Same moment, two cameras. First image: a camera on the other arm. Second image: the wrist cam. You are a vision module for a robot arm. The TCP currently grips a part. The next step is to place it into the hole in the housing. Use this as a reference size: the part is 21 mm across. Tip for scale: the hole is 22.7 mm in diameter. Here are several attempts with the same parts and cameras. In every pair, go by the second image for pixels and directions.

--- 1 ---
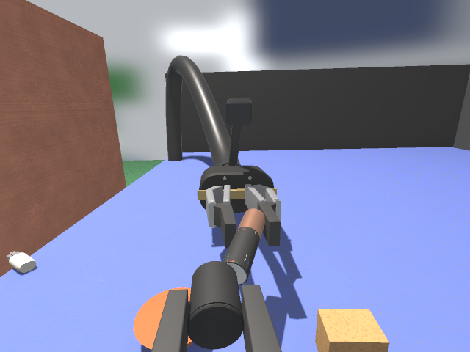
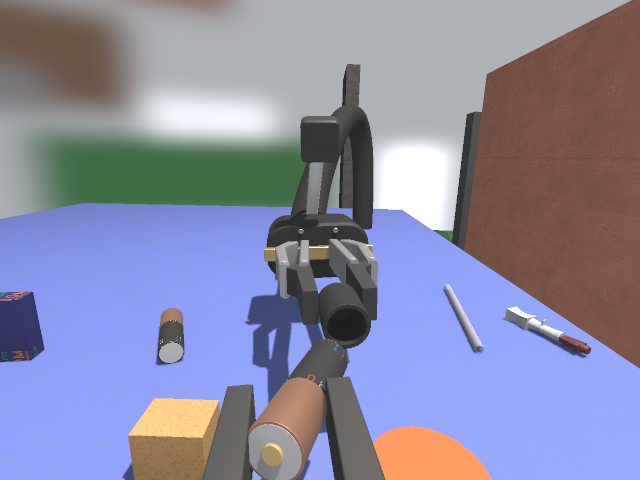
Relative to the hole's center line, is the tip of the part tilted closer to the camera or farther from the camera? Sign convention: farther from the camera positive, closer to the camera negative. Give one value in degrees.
+14.6

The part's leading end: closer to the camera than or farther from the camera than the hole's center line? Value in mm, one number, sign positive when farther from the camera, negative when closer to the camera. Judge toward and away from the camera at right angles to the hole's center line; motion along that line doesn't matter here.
+5.1
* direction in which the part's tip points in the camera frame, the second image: [0.27, -0.09, 0.96]

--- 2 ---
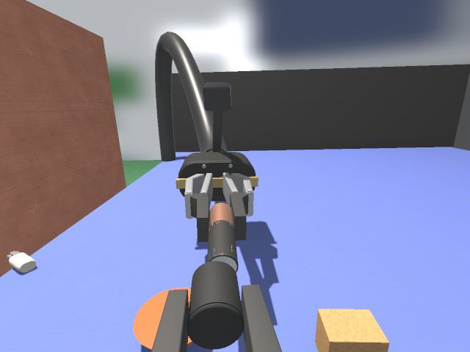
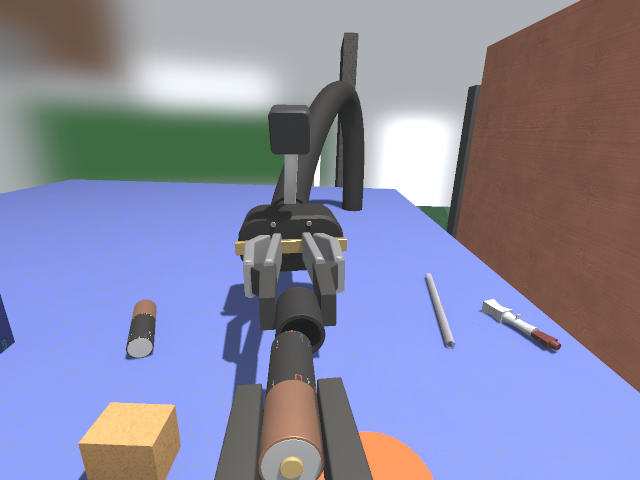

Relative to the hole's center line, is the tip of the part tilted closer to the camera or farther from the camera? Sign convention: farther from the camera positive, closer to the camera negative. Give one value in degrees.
+6.2

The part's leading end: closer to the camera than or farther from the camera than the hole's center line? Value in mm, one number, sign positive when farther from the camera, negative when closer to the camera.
-0.5
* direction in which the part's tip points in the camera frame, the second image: [-0.08, -0.21, 0.97]
